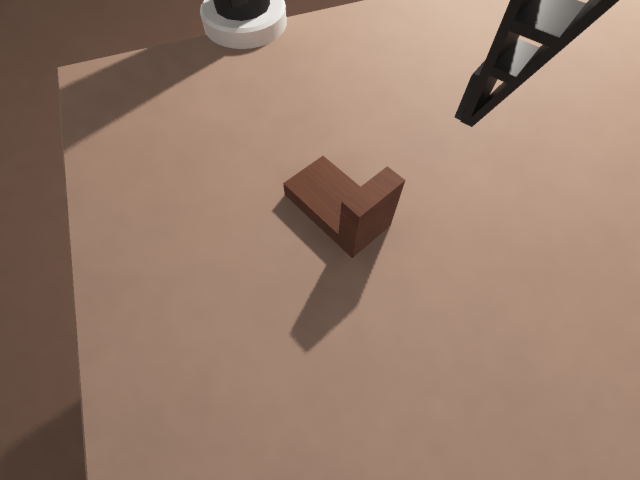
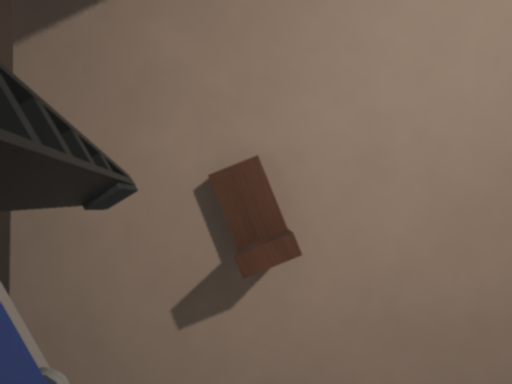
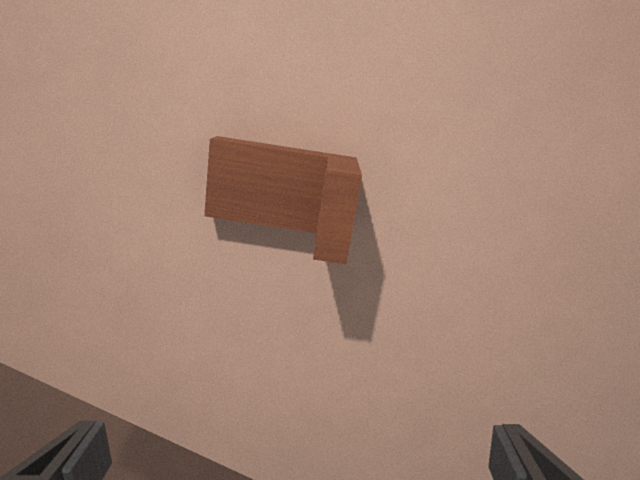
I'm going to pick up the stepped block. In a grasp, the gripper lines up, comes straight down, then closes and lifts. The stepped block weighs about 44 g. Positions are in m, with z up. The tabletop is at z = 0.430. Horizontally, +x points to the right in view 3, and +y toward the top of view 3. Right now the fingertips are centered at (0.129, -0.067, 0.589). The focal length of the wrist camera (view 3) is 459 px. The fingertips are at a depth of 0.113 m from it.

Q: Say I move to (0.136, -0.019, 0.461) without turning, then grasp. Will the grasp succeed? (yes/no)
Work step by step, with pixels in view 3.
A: Open fingertips: (234, 168) and (430, 166)
Their height above the table: 0.031 m
Way in: clear.
The fingers overlap it by 0.024 m from their tips.
Width at the pads: 0.016 m
Once gripped, the pads press on it head-on.
Weight: about 44 g
Center of mass: (299, 193), 0.027 m horizontally from the middle of where it's gripped
The pads can hold that.
Answer: yes

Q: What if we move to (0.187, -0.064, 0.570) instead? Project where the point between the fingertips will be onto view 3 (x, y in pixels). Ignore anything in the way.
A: (509, 390)

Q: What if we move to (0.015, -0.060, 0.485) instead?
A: (69, 262)
